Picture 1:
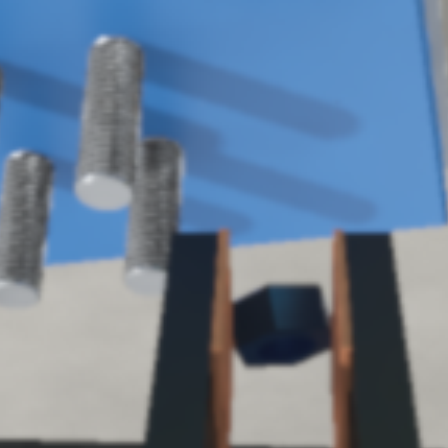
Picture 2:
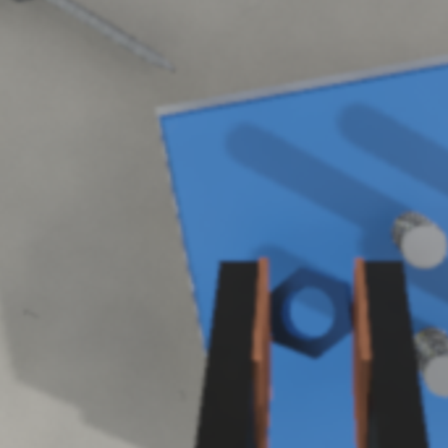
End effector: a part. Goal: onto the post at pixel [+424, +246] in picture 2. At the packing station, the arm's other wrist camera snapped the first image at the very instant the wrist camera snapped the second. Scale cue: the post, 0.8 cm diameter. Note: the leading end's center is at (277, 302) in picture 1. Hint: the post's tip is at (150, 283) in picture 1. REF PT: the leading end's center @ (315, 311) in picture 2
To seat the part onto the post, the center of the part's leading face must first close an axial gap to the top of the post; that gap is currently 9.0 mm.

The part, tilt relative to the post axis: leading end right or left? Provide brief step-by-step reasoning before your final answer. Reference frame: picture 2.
Leading end at (315, 311)
10 mm back along its center line: (304, 314)
If it were straight, that would be at (315, 322)
The difference has a component of 10.8 px left
At about 6.54 px/mm, that's 10.8 / 6.54 = 1.7 mm
Its rear end leans asin(1.7 / 10) = 10° that way, so its leading end points right
Answer: Right
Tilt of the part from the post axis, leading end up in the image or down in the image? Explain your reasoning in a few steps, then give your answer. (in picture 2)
Leading end at (315, 311)
10 mm back along its center line: (304, 314)
If it were straight, that would be at (315, 322)
The difference has a component of 7.9 px up in the image
At about 6.4 px/mm, that's 7.9 / 6.4 = 1.2 mm
Its rear end leans asin(1.2 / 10) = 7° that way, so its leading end points down in the image
Answer: Down
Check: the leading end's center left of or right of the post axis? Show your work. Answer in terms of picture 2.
Leading end at (315, 311), post at (424, 246)
Gap along the axis ≈ 9.0 mm
Pushed straight on, it lands at (314, 302)
Its miss has a component of 109.6 px left
Scale that way ≈ 5.89 px/mm
Offset = 109.6 / 5.89 = 18.6 mm
Answer: Left
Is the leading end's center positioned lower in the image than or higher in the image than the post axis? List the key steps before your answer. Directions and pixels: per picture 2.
Leading end at (315, 311), post at (424, 246)
Gap along the axis ≈ 9.0 mm
Pushed straight on, it lands at (314, 302)
Its miss has a component of 55.8 px down in the image
Scale that way ≈ 5.8 px/mm
Offset = 55.8 / 5.8 = 9.6 mm
Answer: Lower
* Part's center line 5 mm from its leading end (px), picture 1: (283, 336)
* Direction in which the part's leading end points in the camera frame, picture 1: [-0.17, -0.89, 0.42]
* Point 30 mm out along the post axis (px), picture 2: (446, 270)
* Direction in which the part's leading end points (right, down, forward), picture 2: [0.16, -0.02, 0.99]
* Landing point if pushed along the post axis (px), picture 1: (277, 247)
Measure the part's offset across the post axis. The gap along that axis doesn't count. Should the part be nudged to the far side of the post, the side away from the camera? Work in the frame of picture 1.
Yes
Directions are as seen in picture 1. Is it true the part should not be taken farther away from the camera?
No
